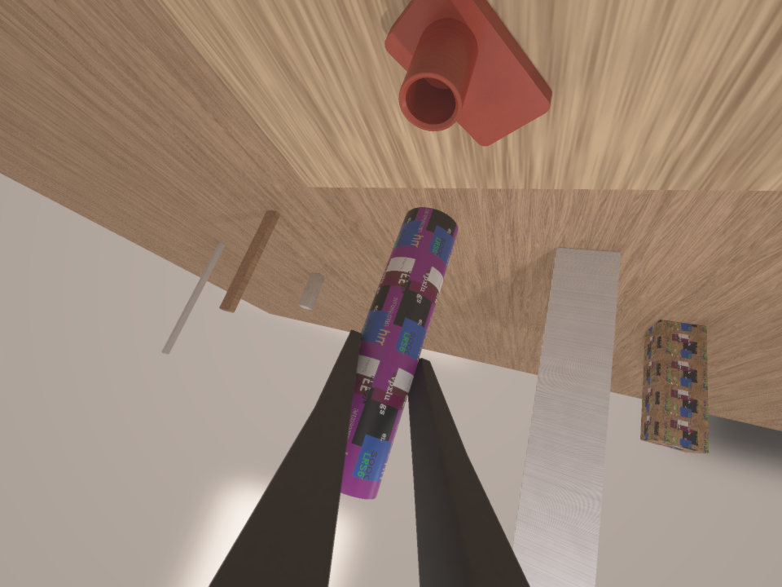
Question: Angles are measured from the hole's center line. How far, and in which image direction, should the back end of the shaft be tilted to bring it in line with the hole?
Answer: 2° to the right
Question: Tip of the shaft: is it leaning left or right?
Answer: Right.
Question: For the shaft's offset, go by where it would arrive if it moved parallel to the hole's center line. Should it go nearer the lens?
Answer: Yes
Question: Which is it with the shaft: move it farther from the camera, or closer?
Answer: Move it closer to the camera, 3.1 mm.
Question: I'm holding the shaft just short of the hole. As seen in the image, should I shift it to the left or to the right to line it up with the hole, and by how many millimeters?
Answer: To the left, 22.5 mm
